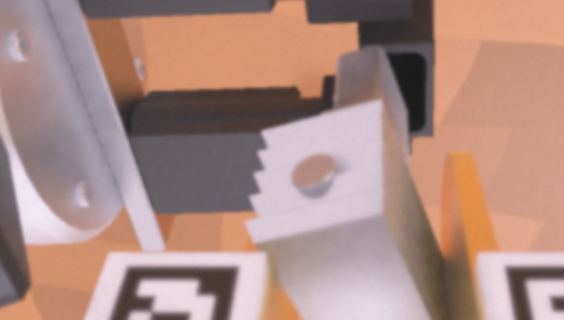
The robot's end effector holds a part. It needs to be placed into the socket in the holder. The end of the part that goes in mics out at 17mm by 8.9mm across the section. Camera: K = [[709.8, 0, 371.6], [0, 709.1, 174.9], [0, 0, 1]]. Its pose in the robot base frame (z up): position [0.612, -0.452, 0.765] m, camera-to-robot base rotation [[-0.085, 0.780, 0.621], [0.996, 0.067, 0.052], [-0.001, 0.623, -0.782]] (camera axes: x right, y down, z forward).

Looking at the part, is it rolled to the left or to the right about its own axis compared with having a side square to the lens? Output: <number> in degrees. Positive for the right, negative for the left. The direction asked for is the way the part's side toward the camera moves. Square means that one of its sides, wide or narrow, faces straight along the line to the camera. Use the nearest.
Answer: -18.1

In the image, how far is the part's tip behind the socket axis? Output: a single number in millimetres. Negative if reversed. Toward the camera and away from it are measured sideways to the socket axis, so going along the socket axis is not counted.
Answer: -2

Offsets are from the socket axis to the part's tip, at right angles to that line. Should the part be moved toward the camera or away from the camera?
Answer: away from the camera

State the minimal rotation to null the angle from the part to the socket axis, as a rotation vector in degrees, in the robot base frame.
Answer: [0, 0, 0]

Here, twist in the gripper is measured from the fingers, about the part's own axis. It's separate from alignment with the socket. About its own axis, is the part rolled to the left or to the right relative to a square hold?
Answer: left

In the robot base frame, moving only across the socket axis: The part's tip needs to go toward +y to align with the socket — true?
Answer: yes

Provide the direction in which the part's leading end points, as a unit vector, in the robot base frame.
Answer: [-0.06, -0.01, -1.00]

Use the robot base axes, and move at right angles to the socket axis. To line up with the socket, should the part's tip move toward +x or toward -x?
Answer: +x

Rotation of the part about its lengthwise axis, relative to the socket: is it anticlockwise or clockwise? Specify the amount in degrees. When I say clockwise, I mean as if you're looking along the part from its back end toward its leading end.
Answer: 15.7° anticlockwise

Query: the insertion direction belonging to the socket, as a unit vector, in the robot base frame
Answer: [-0.06, -0.01, -1.00]

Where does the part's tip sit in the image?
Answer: (372, 85)

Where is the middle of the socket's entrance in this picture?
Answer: (398, 94)

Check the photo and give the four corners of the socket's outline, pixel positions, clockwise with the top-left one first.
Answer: (369, 53), (426, 51), (426, 132), (373, 134)

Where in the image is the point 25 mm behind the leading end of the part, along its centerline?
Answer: (372, 176)

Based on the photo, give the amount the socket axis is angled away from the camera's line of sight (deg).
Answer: 35.7

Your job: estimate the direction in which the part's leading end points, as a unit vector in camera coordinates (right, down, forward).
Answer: [0.00, -0.67, 0.74]

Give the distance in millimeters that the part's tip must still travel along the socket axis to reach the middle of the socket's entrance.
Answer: 0 mm

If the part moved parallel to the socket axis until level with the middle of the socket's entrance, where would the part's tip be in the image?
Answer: (372, 84)

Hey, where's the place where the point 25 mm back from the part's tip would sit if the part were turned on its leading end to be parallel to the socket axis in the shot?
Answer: (372, 176)
